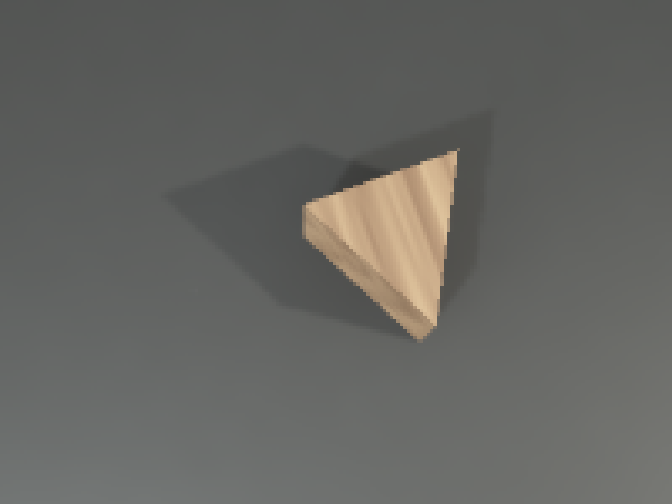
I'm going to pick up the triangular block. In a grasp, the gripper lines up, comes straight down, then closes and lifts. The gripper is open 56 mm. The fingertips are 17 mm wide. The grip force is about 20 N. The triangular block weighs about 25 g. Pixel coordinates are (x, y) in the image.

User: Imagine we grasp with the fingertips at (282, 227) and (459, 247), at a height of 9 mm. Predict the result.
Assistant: It's held firmly, and lifts cleanly.
